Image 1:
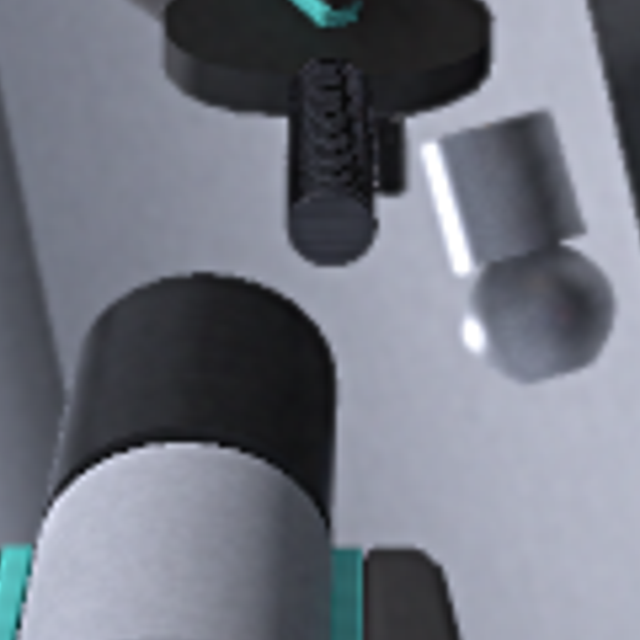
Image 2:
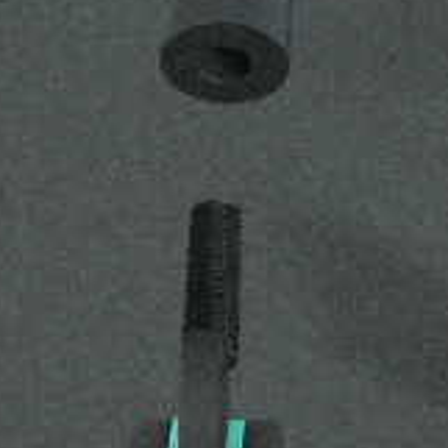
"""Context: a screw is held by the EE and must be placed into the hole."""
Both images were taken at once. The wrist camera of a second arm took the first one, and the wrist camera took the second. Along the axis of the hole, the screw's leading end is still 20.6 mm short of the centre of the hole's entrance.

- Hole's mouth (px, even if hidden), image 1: (205, 384)
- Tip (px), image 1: (331, 230)
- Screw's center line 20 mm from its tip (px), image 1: (329, 114)
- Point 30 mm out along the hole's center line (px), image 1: (229, 173)
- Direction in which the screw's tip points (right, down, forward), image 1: [0.08, 0.36, -0.93]
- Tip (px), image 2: (216, 211)
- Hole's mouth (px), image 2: (224, 65)
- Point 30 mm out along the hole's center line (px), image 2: (213, 235)
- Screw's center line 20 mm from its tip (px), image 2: (211, 334)
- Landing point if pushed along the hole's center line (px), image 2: (224, 100)
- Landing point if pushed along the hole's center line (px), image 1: (326, 380)
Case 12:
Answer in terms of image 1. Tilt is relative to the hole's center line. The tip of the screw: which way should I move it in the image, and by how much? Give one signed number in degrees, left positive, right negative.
2°
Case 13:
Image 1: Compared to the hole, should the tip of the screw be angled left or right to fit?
Left.
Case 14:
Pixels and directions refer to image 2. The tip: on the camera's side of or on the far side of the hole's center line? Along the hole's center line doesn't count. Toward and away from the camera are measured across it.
Far side
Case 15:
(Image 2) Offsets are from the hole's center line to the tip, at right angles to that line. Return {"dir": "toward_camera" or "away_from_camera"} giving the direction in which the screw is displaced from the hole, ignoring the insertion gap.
{"dir": "away_from_camera"}
